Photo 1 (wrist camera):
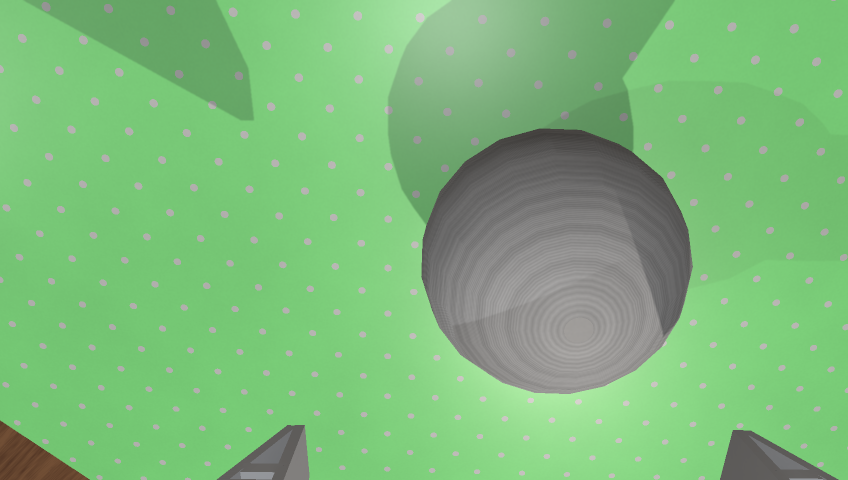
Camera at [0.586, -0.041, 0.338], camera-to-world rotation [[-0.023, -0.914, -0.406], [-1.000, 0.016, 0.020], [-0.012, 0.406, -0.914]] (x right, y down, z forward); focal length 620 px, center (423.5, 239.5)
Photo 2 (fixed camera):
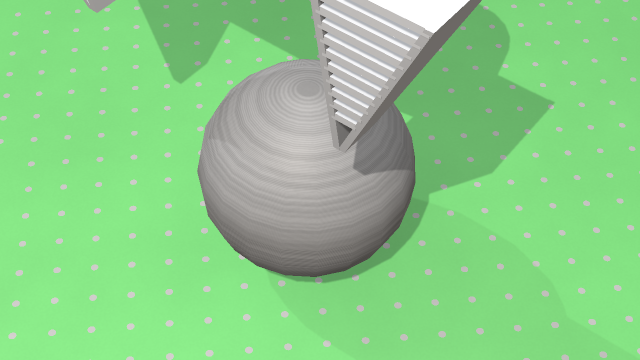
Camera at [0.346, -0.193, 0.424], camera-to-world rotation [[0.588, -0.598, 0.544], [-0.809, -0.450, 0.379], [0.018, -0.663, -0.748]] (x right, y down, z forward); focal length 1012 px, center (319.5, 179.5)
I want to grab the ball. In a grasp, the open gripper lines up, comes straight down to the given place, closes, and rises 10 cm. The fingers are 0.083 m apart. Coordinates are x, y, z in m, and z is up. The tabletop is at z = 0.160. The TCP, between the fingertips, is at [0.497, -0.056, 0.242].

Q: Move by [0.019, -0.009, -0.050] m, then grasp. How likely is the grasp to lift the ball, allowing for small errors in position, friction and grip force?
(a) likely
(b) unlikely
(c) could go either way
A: a

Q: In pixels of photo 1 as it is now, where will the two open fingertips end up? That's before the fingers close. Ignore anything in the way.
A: [370, 255] and [691, 257]

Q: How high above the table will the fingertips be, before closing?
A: 0.032 m
